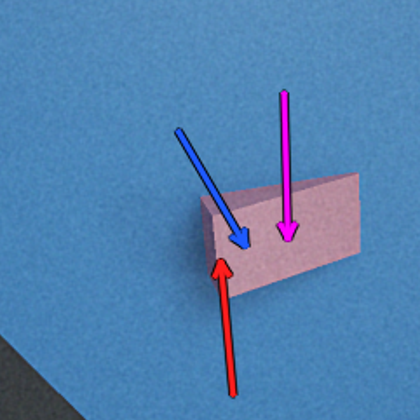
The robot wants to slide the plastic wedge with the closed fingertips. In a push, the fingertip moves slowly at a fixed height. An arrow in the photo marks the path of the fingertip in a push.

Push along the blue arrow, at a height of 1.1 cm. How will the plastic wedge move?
It slides, and turns counterclockwise by about 35° (seen from above).

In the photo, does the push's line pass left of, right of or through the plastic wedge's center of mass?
Left of it

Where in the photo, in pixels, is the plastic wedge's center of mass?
[265, 234]

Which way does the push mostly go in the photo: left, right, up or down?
down

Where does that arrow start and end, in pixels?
From [178, 131] to [245, 245]
